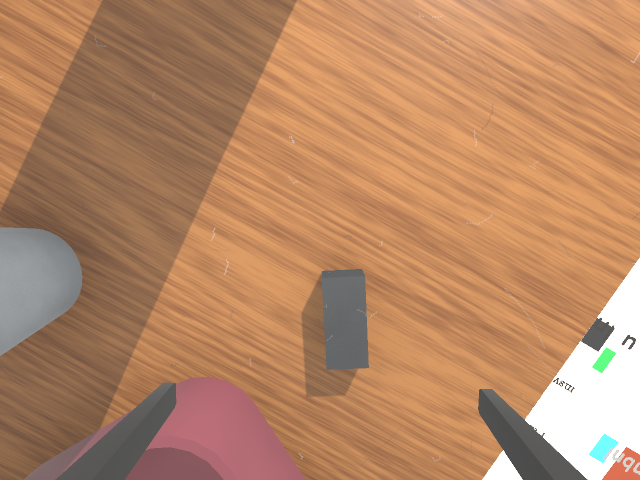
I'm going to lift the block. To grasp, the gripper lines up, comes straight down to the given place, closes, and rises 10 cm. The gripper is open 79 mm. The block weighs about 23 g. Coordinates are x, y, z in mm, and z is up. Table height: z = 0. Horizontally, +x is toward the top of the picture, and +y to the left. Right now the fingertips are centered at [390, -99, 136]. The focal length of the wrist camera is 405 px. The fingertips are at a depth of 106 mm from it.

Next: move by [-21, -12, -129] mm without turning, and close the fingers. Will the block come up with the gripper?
Yes.

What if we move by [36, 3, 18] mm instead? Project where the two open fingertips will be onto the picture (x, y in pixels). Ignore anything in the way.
[121, 269] and [503, 274]

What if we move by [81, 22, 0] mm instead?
[69, 73] and [398, 75]

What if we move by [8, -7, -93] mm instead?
[261, 284] and [423, 287]
